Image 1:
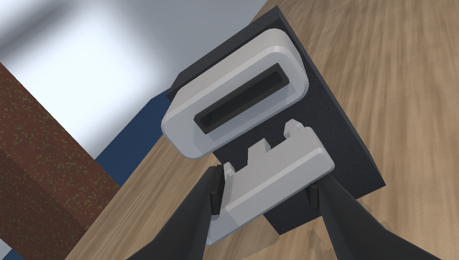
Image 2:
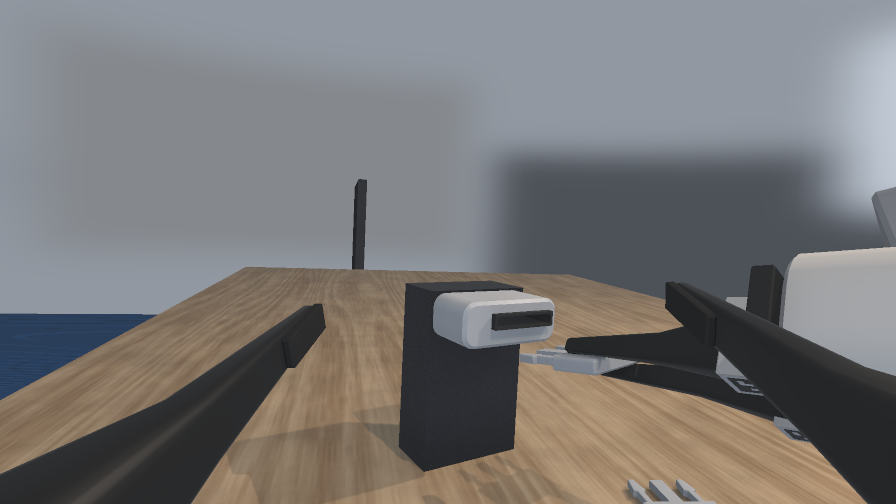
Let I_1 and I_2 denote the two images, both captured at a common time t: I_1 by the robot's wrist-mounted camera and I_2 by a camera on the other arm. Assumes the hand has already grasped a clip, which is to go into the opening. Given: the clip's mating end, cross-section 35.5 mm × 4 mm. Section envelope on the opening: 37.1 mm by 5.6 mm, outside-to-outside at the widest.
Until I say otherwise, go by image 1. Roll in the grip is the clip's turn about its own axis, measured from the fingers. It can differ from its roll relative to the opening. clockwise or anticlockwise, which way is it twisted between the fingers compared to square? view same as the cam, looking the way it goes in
anticlockwise
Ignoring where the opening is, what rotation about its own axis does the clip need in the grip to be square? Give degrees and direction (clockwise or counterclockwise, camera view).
31.0° clockwise
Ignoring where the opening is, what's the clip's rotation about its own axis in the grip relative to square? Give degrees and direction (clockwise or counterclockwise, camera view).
31.0° counterclockwise
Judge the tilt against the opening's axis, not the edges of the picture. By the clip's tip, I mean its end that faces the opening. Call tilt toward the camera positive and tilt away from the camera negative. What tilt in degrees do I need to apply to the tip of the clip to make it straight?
+12.6°
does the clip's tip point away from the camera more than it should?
yes
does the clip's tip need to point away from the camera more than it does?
no
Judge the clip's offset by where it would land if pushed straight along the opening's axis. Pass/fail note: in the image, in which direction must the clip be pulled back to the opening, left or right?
Left
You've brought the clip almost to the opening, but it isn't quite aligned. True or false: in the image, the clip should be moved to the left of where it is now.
True
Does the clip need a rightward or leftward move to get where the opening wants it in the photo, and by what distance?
Leftward, 8.5 mm
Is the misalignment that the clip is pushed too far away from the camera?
Yes
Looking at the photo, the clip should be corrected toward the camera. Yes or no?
Yes
